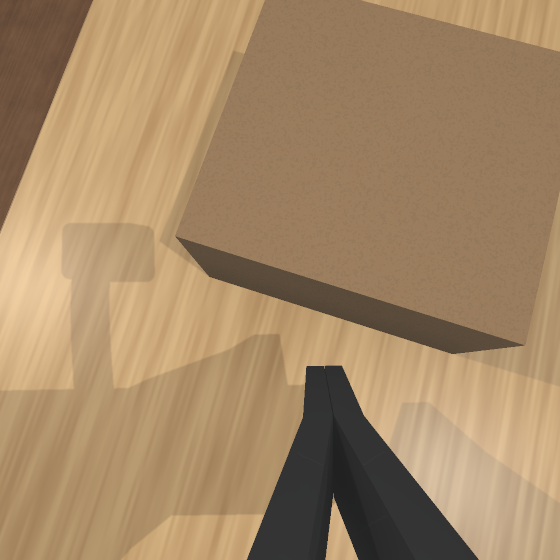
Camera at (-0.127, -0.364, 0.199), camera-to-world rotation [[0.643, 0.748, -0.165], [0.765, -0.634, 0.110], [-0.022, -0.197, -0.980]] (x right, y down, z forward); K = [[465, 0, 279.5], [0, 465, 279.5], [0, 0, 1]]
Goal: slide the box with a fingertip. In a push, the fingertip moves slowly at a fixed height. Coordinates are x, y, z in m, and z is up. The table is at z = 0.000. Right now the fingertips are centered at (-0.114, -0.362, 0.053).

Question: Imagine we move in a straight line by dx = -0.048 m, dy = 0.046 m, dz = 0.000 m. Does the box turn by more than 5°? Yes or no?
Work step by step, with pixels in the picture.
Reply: The push goes from (324, 401) to (335, 194).
In the picture, it goes mostly up.
The center of mass is at (371, 183). Projected to the push's height, it's at (382, 157).
The push's line passes left of the center of mass.
Pushing up, left of the center of mass, turns it clockwise.
Answer: Yes

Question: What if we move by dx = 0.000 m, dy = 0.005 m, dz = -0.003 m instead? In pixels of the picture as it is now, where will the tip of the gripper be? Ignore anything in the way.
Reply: (336, 388)
